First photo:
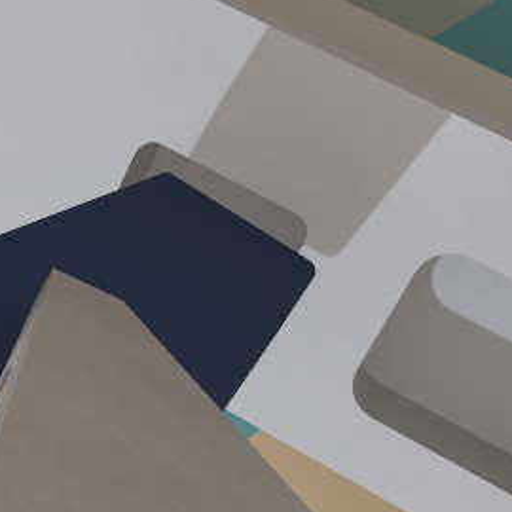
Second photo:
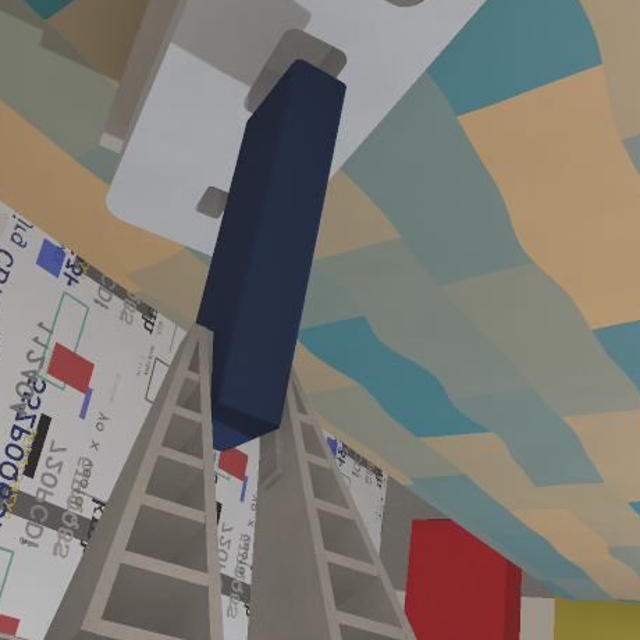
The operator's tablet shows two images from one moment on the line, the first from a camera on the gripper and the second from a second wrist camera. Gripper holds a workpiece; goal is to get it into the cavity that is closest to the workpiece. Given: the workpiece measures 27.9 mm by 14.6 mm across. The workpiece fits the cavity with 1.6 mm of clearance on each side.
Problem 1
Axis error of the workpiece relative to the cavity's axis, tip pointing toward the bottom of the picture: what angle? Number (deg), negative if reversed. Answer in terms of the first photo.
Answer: +1.3
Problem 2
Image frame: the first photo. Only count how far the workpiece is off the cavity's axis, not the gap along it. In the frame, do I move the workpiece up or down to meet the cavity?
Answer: up
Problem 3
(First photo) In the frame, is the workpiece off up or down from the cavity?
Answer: down
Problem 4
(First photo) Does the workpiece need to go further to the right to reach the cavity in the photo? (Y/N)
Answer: N
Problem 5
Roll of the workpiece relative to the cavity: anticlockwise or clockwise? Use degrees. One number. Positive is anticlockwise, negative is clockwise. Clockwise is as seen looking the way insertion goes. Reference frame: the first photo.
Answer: -4.1
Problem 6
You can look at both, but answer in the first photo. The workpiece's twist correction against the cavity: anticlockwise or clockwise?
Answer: The twist correction is anticlockwise.
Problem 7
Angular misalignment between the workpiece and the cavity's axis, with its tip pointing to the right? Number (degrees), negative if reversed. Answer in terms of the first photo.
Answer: +2.0
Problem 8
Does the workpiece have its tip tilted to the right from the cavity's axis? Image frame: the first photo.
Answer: Yes
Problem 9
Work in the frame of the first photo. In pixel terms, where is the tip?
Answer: [215, 256]
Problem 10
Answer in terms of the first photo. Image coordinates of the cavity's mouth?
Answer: [203, 226]
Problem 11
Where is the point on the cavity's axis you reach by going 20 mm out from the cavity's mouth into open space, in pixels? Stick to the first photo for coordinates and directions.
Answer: [175, 250]
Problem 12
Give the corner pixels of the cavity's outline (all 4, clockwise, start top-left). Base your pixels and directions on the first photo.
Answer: [143, 134], [314, 223], [263, 317], [99, 228]
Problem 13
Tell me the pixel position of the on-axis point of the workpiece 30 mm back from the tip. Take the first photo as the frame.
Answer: [160, 300]
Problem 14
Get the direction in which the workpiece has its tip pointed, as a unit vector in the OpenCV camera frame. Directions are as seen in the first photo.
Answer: [0.36, -0.18, 0.92]
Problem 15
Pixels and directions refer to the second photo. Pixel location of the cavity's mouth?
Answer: [292, 83]
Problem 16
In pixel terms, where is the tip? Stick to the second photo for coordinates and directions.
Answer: [294, 105]
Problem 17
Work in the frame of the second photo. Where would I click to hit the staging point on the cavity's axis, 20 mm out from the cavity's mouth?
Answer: [280, 140]
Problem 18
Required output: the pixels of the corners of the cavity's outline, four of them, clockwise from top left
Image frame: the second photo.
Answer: [289, 24], [352, 56], [295, 133], [239, 107]
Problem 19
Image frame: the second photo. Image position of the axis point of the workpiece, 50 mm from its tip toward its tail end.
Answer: [256, 273]
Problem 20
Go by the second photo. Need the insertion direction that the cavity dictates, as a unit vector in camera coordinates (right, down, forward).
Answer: [0.19, -0.90, 0.40]
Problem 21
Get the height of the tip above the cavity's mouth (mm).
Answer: 12.5 mm
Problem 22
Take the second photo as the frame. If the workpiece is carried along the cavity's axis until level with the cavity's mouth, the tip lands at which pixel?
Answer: [301, 70]
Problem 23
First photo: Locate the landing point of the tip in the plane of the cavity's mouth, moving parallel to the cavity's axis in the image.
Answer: [230, 240]
